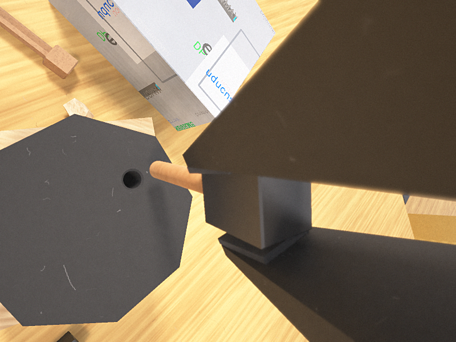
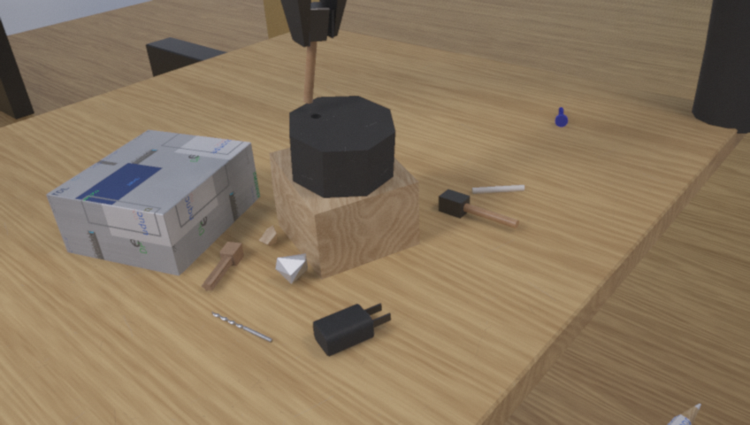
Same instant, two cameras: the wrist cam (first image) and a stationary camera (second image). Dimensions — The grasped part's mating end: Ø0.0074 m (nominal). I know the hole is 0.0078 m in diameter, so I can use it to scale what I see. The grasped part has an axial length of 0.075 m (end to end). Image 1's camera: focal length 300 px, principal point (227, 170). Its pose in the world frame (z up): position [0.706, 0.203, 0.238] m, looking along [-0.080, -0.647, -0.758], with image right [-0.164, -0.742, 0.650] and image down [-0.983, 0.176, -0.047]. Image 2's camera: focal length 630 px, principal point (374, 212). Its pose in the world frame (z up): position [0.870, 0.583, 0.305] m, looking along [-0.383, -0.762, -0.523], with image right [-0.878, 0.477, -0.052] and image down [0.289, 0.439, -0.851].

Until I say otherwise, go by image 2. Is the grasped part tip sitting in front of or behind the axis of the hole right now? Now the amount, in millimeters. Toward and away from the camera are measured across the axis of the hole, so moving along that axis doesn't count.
7 mm behind
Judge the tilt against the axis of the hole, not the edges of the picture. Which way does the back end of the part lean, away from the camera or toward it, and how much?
Away from the camera, 5 degrees.
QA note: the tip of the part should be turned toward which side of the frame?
Right
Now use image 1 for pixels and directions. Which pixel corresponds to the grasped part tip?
(157, 169)
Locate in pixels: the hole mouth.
(132, 179)
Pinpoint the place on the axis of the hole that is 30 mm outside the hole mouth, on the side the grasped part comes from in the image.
(154, 180)
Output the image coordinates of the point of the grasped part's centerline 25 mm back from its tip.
(185, 176)
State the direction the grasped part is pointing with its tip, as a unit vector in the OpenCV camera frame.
[-0.57, -0.11, 0.81]
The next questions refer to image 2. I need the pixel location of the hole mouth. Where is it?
(316, 115)
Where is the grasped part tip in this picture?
(308, 101)
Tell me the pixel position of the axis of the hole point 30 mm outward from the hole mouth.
(314, 81)
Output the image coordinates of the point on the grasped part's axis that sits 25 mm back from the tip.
(310, 71)
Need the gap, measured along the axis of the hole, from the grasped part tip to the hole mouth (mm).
9
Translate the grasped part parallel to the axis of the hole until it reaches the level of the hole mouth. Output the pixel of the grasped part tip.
(308, 111)
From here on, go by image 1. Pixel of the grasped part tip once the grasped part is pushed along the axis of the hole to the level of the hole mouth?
(151, 170)
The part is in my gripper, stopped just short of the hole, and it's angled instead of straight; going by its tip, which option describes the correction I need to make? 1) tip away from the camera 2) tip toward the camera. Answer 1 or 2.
1
